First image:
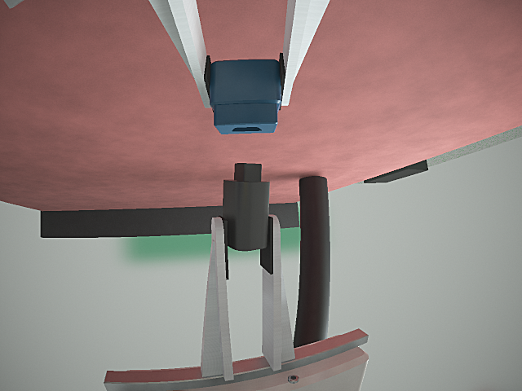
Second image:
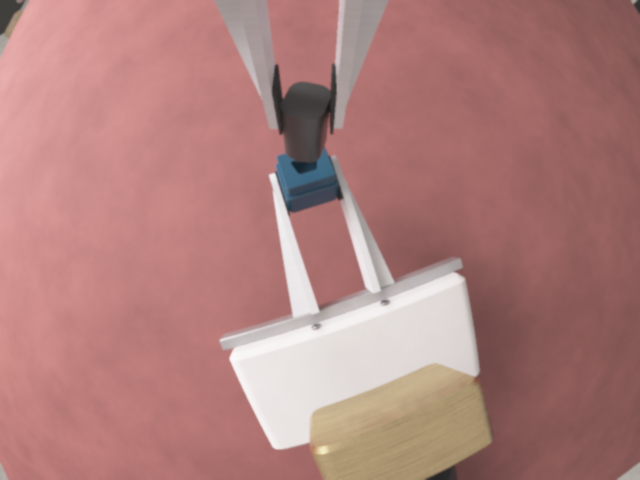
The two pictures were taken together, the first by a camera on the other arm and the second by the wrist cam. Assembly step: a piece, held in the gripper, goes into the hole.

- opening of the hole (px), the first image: (246,129)
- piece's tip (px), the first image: (246,163)
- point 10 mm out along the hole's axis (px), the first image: (247,156)
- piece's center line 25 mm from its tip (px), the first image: (244,232)
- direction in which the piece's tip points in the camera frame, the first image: [0.04, -0.99, -0.10]
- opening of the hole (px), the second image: (305,164)
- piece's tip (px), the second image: (305,153)
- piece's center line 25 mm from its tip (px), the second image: (306,108)
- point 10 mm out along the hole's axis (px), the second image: (304,152)
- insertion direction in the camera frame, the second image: [0.01, 0.28, 0.96]
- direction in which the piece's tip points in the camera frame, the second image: [-0.04, 0.33, 0.94]
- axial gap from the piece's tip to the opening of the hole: 13 mm
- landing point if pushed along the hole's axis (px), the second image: (307,169)
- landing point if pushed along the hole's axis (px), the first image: (246,128)

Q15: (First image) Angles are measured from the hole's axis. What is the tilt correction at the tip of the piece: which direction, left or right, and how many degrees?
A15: Left, 4°

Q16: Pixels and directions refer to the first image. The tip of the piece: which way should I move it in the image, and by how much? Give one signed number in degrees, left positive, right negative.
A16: 4°

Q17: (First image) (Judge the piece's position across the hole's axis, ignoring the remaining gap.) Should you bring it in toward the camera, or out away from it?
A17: Out away from it

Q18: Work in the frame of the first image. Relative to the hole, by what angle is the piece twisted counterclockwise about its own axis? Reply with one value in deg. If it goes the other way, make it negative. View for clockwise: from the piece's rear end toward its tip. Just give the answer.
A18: 56

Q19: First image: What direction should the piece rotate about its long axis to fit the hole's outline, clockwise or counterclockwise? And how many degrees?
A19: clockwise, 56 degrees

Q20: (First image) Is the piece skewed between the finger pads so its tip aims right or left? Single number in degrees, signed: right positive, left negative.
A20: 2

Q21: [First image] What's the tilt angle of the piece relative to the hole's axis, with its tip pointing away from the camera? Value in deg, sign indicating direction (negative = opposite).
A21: -2

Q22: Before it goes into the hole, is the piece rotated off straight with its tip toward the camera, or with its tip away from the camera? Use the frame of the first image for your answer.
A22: It's rotated with its tip toward the camera.

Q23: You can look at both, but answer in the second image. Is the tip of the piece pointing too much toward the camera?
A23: Yes

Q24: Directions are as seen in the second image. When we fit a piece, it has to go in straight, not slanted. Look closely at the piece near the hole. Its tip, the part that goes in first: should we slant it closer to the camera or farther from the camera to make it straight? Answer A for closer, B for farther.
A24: B
